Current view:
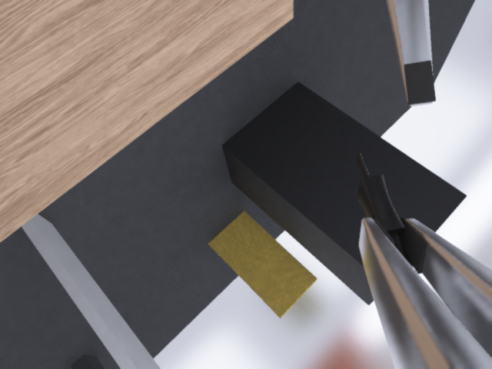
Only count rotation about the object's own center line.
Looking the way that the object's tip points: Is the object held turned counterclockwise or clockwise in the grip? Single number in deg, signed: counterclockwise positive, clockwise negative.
+10
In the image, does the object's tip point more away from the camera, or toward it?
Away
